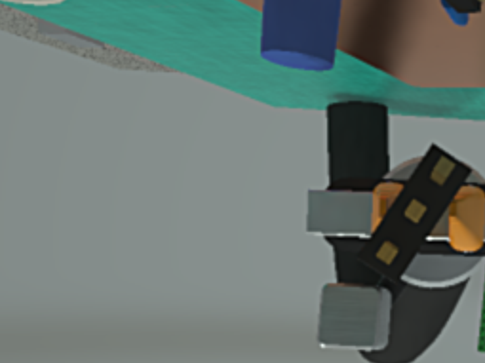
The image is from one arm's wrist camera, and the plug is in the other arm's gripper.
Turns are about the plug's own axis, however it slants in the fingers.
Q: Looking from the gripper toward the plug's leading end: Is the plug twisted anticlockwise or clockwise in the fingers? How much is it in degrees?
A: 31° anticlockwise
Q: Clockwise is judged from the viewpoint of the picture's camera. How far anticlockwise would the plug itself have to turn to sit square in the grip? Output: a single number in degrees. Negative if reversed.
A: 31
